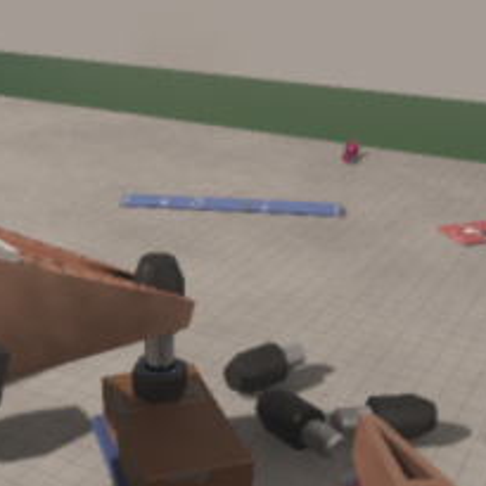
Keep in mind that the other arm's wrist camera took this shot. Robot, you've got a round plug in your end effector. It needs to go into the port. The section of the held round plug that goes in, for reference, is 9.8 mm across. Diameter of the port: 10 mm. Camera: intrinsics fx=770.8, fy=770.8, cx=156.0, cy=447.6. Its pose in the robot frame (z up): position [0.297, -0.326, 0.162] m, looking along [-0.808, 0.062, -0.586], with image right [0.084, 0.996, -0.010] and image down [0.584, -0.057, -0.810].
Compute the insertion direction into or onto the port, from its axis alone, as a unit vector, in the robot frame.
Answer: [0.00, 0.00, -1.00]

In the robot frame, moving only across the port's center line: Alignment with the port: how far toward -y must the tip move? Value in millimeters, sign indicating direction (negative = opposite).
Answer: 0.0

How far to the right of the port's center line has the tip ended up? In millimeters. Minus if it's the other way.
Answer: 0.0

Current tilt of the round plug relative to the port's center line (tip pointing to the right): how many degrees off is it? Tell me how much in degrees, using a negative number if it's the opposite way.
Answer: 0

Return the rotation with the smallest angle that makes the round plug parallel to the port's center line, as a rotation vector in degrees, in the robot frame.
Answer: [0, 0, 0]

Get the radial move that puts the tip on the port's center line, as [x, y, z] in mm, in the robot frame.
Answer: [0.0, 0.0, 0.0]

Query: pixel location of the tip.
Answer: (159, 362)

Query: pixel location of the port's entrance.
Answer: (159, 365)

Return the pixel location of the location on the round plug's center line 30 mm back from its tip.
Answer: (158, 276)

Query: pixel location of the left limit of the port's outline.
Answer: (144, 365)

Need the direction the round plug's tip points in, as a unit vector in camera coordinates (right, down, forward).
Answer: [0.01, 0.81, 0.58]

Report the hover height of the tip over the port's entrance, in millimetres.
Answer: 1.0 mm
